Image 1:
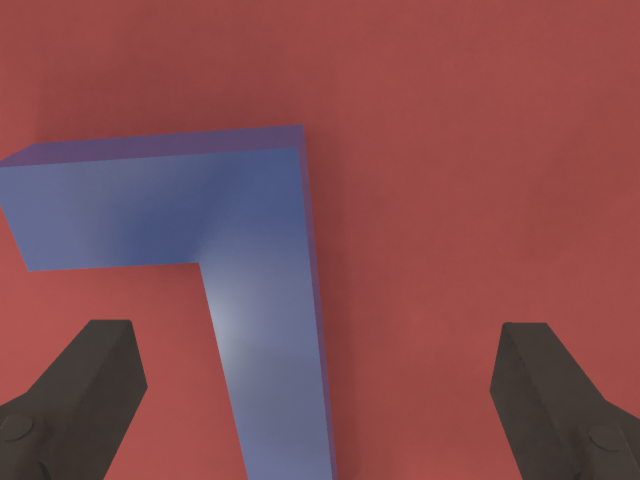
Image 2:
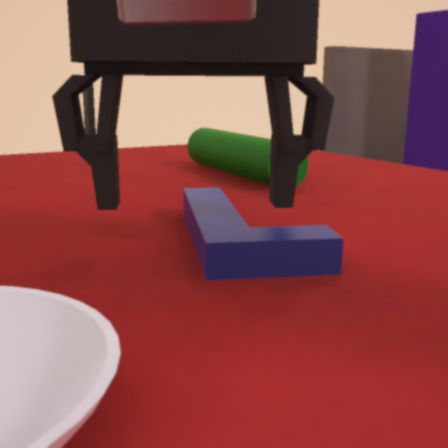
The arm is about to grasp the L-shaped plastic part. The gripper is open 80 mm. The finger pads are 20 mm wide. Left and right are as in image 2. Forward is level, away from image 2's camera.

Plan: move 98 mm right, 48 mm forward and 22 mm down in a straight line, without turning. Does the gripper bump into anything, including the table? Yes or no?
Yes
